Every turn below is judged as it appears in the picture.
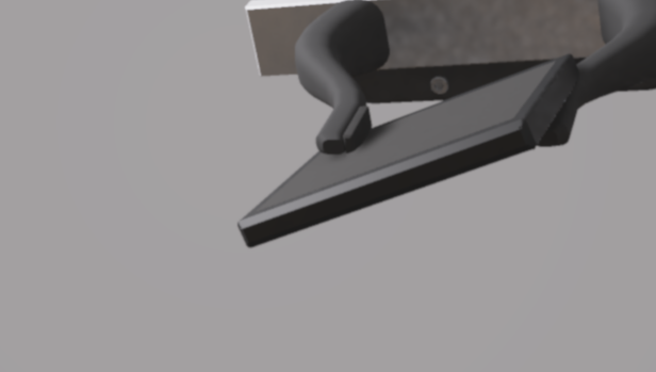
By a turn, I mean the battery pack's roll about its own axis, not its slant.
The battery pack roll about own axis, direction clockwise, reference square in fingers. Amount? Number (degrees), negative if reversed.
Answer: -18
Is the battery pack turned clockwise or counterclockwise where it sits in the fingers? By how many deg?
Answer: Counterclockwise, 18 degrees
